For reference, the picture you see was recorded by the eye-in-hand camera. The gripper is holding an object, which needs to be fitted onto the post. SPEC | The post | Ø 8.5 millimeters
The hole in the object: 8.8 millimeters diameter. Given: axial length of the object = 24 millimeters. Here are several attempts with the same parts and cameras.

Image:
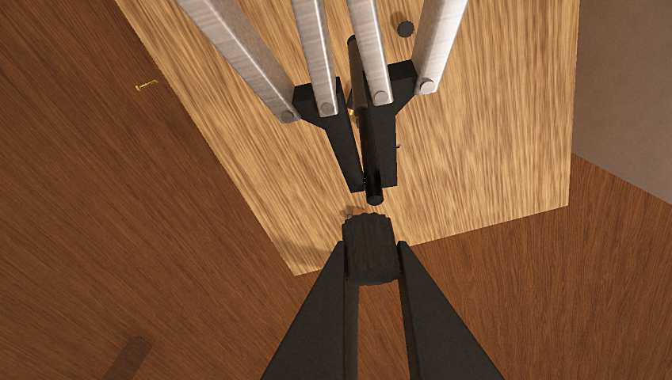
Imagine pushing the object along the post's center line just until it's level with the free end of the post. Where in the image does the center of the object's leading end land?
(364, 203)

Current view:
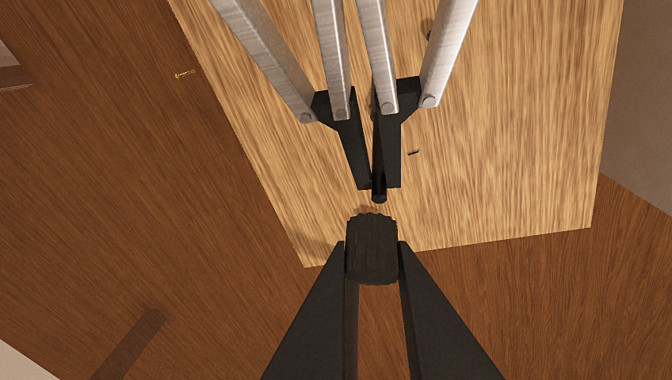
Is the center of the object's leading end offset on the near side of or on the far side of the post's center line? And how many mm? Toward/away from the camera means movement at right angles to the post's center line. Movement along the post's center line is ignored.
Near side, 10 mm
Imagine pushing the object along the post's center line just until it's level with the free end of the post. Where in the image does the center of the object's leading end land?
(372, 189)

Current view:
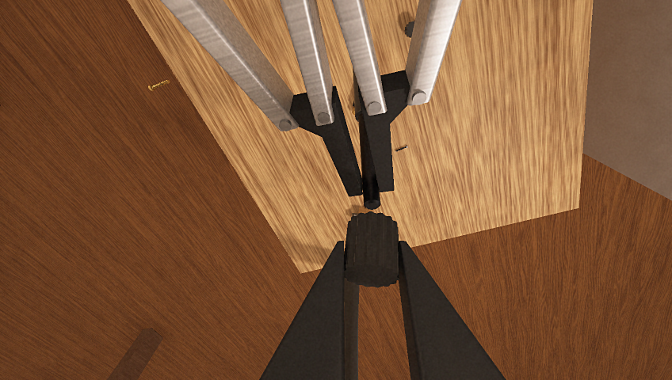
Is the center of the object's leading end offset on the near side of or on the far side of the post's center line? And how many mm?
Near side, 3 mm
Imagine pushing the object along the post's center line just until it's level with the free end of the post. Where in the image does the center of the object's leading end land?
(370, 203)

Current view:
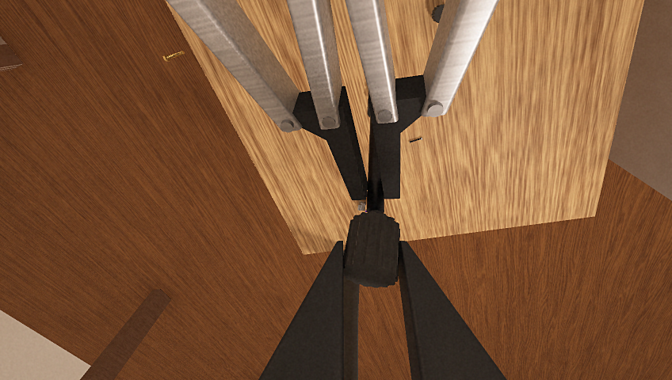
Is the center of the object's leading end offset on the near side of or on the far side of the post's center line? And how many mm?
0 mm
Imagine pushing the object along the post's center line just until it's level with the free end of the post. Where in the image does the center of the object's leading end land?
(375, 213)

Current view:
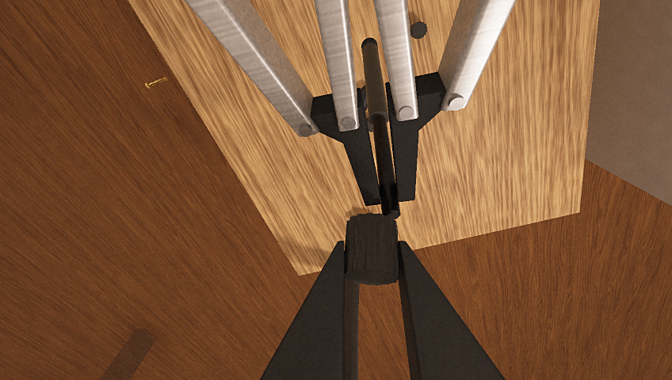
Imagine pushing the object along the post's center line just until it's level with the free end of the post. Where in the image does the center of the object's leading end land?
(371, 217)

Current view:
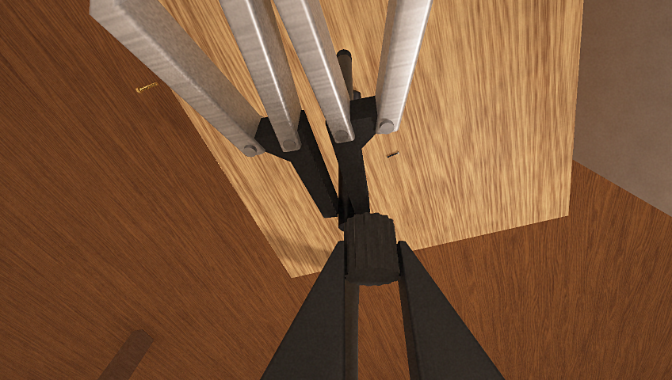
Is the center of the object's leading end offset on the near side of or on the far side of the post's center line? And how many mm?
Near side, 6 mm
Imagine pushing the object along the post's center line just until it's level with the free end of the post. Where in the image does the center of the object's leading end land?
(368, 222)

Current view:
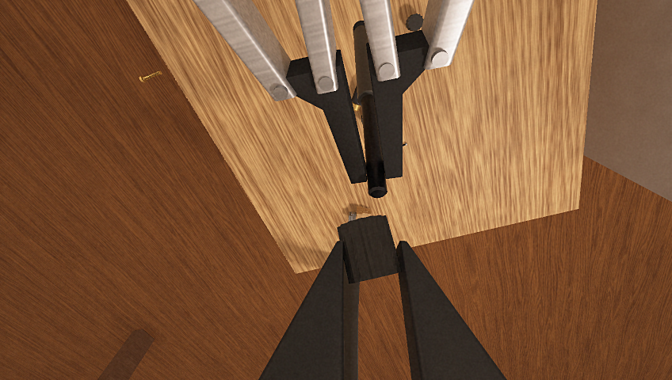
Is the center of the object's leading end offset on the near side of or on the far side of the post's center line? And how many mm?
Far side, 8 mm
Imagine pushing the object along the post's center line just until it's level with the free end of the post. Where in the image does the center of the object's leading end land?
(360, 204)

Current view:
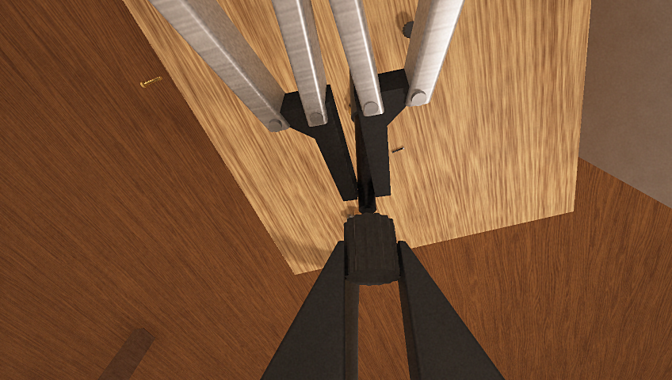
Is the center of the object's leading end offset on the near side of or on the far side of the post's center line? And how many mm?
0 mm
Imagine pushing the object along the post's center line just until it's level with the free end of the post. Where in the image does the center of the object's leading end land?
(367, 211)
